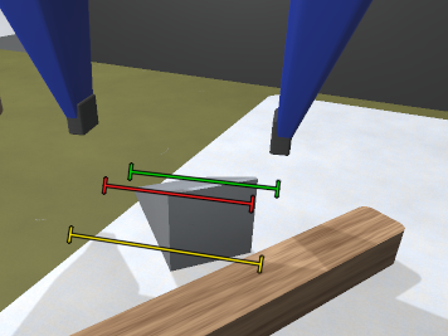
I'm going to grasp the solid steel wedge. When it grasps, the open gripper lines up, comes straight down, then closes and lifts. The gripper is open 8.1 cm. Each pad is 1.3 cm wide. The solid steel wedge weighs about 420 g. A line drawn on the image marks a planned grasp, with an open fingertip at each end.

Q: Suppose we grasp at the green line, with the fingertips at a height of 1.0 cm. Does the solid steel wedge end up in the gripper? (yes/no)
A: no
